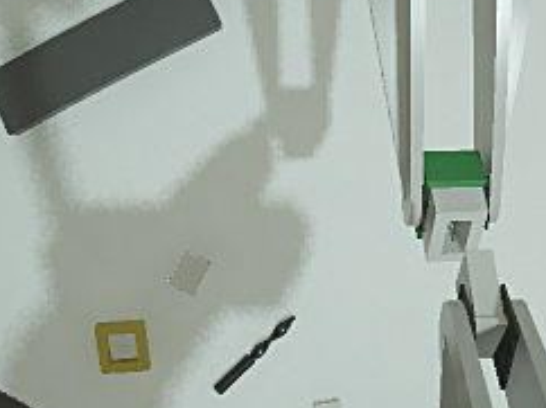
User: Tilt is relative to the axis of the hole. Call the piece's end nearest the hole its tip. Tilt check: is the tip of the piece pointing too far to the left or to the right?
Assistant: right

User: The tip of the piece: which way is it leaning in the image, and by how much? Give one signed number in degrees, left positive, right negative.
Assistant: -3°

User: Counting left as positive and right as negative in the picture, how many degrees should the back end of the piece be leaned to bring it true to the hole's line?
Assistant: -3°

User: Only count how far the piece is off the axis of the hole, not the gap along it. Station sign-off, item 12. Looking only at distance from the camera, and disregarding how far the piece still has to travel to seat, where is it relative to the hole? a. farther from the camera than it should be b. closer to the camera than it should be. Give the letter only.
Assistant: b

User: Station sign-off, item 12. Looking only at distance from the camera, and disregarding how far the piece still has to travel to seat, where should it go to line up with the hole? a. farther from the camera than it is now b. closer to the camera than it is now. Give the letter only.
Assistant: a
